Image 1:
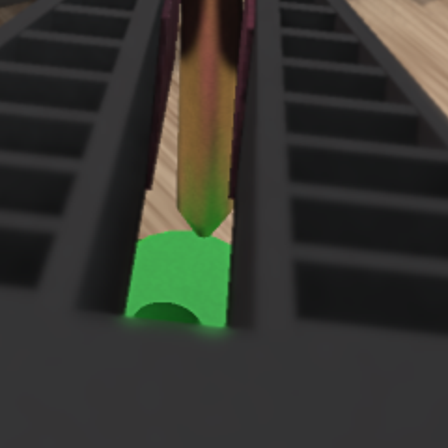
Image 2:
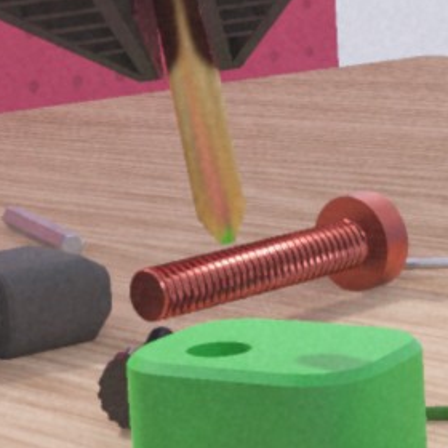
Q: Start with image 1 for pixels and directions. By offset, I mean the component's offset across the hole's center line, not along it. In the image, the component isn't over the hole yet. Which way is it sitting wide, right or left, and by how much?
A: Right, 2 mm

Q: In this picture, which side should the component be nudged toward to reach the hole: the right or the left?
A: It should be nudged toward the left.

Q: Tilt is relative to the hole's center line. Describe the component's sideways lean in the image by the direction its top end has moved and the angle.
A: Left, 9°

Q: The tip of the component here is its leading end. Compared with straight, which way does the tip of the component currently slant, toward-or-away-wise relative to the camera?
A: Toward the camera

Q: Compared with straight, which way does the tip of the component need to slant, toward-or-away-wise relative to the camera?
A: Away from the camera

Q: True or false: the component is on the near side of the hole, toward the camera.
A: False

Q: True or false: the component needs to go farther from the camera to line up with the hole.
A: False
